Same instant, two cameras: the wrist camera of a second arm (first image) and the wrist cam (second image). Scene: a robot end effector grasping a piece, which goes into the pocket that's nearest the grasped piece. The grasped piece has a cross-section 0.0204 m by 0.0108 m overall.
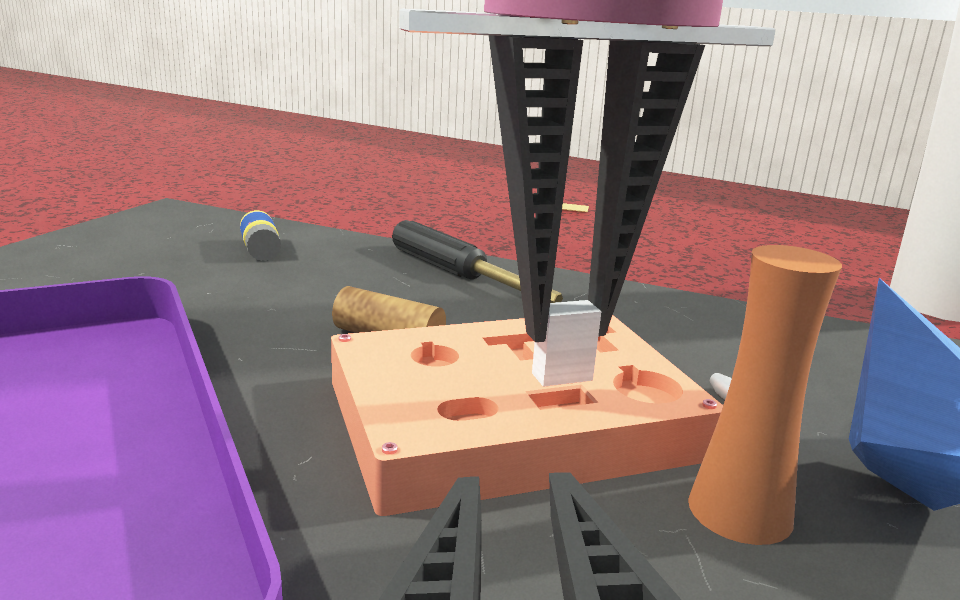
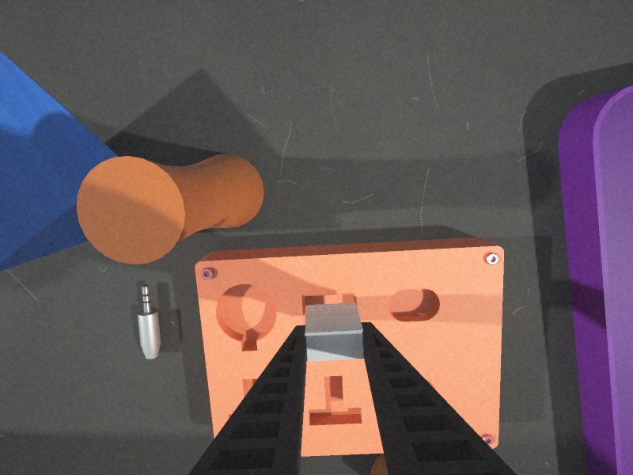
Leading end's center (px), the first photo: x=562, y=377
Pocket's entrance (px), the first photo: x=561, y=396
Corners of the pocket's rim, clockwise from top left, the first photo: x=528, y=392, x=580, y=385, x=595, y=401, x=541, y=408
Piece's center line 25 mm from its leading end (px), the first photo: x=568, y=317
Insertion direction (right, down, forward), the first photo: [-0.05, 0.93, 0.37]
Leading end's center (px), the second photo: x=332, y=315
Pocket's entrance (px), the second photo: x=329, y=309
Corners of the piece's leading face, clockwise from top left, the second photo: x=307, y=304, x=355, y=302, x=356, y=326, x=309, y=328
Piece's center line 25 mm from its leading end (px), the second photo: x=334, y=341
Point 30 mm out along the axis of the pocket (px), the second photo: x=331, y=338
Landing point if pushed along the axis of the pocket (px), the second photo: x=331, y=308
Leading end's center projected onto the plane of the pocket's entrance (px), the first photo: x=560, y=397
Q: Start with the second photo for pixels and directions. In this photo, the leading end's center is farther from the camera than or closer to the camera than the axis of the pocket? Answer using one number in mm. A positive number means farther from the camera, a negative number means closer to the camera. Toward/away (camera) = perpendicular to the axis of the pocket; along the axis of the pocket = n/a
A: -0.5
